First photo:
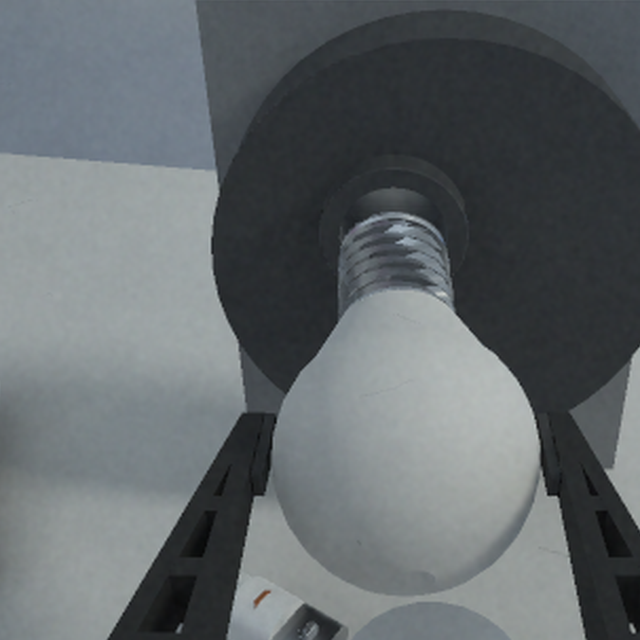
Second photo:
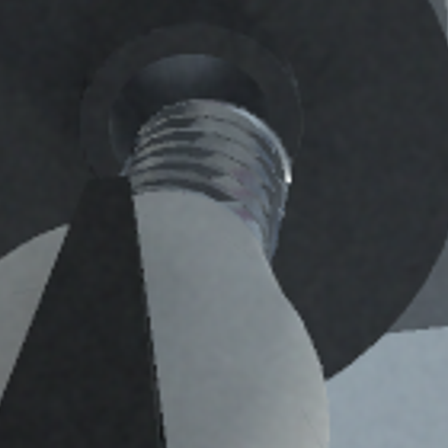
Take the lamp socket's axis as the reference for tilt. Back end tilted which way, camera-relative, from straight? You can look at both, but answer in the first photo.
Away from the camera.

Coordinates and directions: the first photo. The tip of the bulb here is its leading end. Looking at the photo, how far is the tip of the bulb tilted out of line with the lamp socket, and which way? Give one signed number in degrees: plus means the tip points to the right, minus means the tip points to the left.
-3.7°

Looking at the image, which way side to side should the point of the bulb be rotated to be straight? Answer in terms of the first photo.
Right

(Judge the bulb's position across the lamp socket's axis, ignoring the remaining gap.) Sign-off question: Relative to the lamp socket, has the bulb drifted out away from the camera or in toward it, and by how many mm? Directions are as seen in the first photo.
In toward the camera, 3.2 mm

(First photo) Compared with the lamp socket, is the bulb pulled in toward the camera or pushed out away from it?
Pulled in

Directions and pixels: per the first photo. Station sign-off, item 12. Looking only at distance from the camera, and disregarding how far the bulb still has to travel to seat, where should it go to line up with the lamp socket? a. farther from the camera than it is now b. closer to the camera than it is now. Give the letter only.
a
